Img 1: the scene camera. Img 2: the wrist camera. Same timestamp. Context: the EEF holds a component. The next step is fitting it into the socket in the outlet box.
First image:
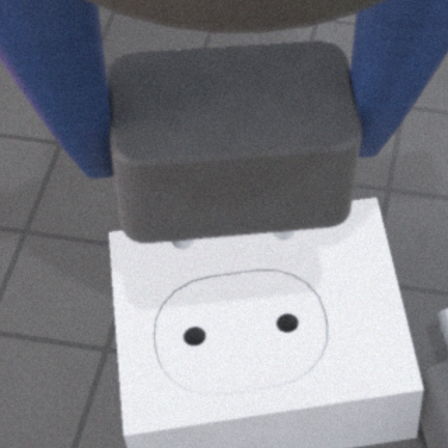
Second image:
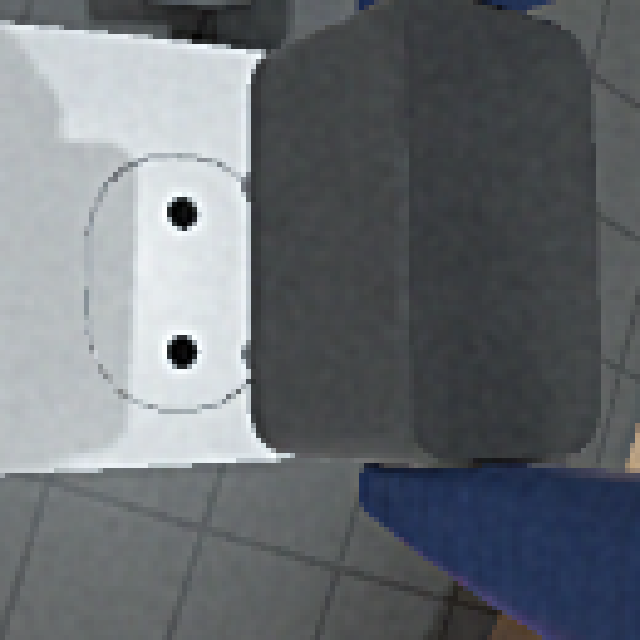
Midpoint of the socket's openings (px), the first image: (241, 329)
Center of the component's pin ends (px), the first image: (233, 236)
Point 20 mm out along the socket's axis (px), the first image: (236, 274)
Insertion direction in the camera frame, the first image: [-0.03, 0.63, 0.77]
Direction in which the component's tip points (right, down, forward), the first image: [-0.08, 0.60, 0.79]
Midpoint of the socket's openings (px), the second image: (182, 282)
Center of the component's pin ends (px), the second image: (255, 270)
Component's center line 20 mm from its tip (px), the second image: (361, 251)
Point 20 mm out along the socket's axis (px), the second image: (253, 275)
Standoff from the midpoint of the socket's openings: 27.3 mm
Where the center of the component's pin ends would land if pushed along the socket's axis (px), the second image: (157, 280)
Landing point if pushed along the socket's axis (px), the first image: (239, 314)
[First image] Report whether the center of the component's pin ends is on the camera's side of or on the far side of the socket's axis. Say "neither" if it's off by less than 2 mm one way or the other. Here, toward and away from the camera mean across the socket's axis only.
Far side
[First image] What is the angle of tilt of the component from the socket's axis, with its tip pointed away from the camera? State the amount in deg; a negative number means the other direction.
2.4
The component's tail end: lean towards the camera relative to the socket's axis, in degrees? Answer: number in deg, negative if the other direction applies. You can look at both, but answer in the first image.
2.4
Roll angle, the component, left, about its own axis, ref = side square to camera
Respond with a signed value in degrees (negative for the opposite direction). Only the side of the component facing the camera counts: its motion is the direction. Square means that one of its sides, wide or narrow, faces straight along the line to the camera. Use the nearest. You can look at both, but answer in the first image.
-5.8
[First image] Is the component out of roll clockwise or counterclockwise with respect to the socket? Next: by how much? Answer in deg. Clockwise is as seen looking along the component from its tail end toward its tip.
1.3° clockwise
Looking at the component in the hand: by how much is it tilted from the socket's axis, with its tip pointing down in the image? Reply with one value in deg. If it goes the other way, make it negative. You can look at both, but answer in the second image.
2.2
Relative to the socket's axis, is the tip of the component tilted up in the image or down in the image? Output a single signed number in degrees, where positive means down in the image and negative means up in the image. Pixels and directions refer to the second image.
2.2
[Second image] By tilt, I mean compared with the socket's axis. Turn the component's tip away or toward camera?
away
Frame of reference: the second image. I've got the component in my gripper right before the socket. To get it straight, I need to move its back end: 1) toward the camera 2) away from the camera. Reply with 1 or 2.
1
